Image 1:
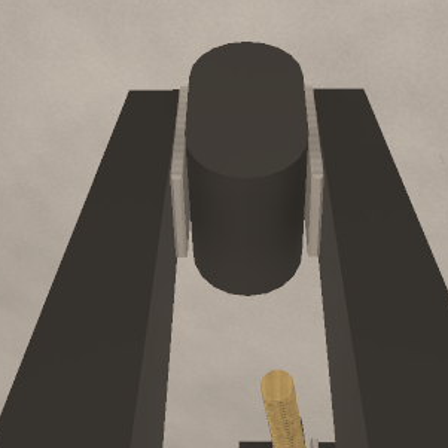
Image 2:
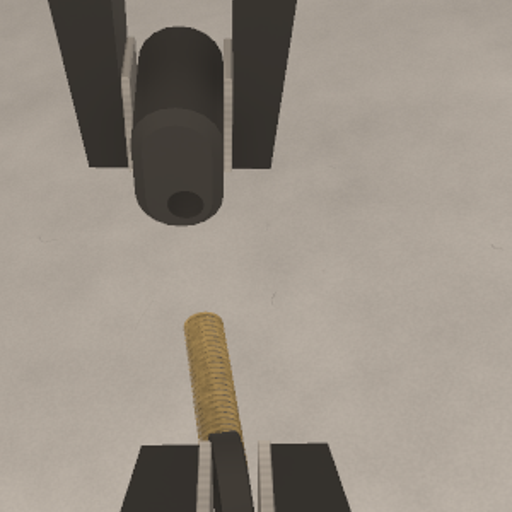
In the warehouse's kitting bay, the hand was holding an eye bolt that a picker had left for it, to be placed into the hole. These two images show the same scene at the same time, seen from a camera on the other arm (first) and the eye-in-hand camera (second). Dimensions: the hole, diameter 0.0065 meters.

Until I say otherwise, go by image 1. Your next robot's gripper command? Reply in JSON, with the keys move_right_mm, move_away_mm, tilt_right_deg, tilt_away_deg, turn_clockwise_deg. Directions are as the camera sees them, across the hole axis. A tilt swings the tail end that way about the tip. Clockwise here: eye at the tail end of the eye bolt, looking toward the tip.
{"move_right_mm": -4.2, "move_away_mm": 10.2, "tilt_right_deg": -7, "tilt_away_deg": 2, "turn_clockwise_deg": 0}
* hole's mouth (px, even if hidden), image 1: (254, 196)
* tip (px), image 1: (276, 384)
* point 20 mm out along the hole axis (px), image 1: (254, 275)
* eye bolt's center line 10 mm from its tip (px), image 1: (283, 415)
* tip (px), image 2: (203, 324)
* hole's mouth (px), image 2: (185, 204)
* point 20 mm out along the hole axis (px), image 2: (182, 288)
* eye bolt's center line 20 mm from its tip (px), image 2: (220, 436)
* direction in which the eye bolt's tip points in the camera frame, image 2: [-0.15, -0.76, 0.63]
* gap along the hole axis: 36.4 mm
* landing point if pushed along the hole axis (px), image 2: (206, 160)
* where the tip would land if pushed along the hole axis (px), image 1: (280, 250)

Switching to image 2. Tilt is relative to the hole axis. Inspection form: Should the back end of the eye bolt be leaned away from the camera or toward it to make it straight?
The back end should be leaned 2.1° away from the camera.

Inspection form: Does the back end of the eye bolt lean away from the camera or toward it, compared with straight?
The back end leans 2.1° toward the camera.

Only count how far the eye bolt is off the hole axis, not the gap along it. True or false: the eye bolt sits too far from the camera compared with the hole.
False

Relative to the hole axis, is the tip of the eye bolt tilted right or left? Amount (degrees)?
left, 7.2°

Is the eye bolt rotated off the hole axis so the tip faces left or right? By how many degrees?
left, 7.2°
